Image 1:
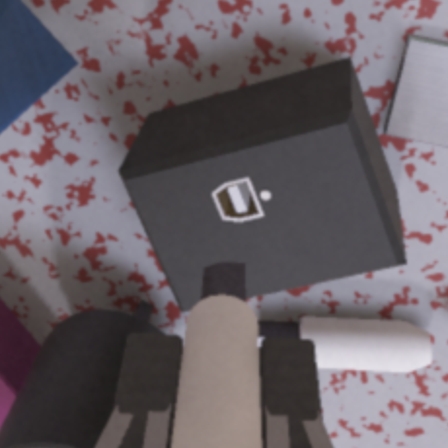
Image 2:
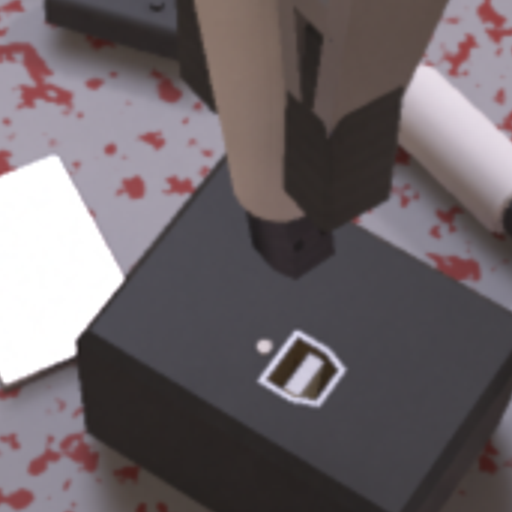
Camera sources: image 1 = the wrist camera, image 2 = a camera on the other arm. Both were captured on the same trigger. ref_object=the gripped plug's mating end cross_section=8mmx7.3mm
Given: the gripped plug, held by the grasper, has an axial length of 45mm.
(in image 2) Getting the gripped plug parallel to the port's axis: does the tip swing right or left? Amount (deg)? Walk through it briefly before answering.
Tip at (297, 248)
30 mm back along its center line: (268, 53)
If it were straight, that would be at (324, 57)
The difference has a component of 56.1 px left
At about 10.3 px/mm, that's 56.1 / 10.3 = 5.4 mm
Its tail end leans asin(5.4 / 30) = 10° that way, so its tip points right
Final answer: 10 degrees left
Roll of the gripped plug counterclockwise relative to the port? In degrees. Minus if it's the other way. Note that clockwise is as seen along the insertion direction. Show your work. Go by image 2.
Across its tip, its midline runs from (269, 267) to (325, 229)
Matched to the port, that would run from (279, 274) to (316, 223)
So it's rolled about 22° clockwise
Final answer: -22
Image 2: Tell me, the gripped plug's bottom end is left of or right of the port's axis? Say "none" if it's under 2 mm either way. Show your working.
Tip at (297, 248), port at (304, 371)
Gap along the axis ≈ 28.0 mm
Pushed straight in, it lands at (280, 373)
Its miss has a component of 23.5 px left
Scale that way ≈ 7.28 px/mm
Offset = 23.5 / 7.28 = 3.2 mm
Final answer: Left
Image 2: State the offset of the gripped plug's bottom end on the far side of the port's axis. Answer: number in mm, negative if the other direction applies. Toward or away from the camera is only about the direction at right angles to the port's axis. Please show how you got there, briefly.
Image 2: tip at (297, 248), port at (304, 371)
Image 1: tip at (224, 282), port at (236, 201)
Let g be the gap along the axis, d the offset away from image 2's camera, and s the offset to the right in image 2
s ≈ -3.2 mm
In image 2 it looks 13.8 mm out along the axis: 0.52 g + 0.85 d + 0.01 s = 13.8
In image 1 it looks 1.1 mm across the axis (right is positive): 0.84 d - 0.55 s = 1.1
Solving: g = 27.9 mm, d = -0.8 mm
Final answer: -0.8
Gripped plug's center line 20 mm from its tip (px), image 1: (220, 361)
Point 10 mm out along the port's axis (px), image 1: (229, 230)
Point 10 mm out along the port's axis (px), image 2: (311, 331)
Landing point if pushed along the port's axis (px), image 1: (244, 190)
